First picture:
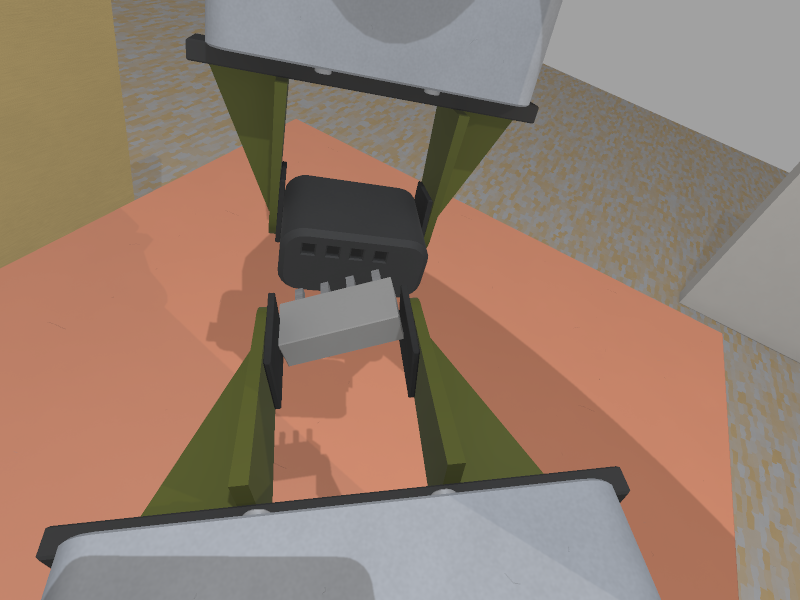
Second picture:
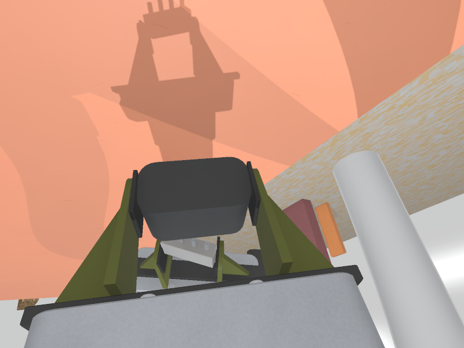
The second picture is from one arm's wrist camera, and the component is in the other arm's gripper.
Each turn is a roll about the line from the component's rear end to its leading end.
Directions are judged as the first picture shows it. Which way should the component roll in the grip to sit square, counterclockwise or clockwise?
clockwise
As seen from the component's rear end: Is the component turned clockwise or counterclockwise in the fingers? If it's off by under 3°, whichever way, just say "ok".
counterclockwise
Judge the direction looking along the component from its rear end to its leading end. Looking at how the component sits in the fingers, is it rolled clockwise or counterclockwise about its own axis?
counterclockwise
